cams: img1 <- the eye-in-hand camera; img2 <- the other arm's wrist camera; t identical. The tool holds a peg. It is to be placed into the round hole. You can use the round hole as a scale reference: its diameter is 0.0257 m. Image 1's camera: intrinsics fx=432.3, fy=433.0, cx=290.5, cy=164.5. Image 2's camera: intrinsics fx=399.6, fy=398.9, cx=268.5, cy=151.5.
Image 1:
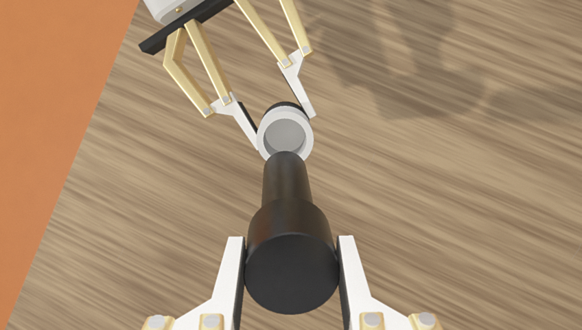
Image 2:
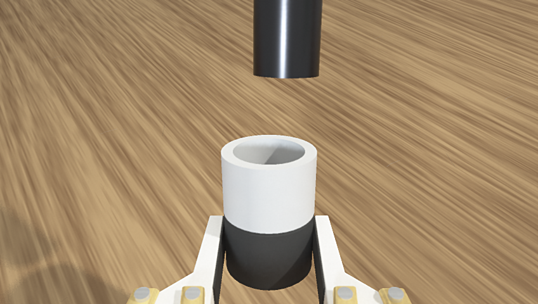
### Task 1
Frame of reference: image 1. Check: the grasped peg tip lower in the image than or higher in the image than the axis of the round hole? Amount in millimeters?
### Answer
Lower, 12.0 mm
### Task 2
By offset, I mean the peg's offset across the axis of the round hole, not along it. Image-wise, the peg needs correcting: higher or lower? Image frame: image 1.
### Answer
Higher
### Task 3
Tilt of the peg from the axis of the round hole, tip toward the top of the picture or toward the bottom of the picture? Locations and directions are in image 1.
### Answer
Up
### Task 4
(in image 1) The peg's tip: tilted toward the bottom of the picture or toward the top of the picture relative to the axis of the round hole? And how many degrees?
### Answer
Up, 5°
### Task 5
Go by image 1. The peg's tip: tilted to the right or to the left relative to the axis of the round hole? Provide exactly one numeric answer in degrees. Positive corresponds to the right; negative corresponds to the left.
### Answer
-2
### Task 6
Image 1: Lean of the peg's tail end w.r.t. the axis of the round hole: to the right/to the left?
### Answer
Right
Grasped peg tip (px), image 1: (284,171)
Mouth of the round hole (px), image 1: (284,140)
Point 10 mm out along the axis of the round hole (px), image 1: (284,143)
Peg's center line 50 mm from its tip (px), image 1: (287,212)
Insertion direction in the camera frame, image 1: [0.00, -0.27, 0.96]
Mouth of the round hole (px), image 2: (268,150)
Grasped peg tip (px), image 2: (285,74)
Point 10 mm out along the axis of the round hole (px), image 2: (268,123)
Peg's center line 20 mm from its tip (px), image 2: (287,15)
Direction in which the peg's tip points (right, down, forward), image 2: [-0.01, 0.96, 0.28]
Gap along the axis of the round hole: 24.8 mm
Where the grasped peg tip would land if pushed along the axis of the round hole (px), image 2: (284,140)
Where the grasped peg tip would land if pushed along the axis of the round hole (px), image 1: (285,159)
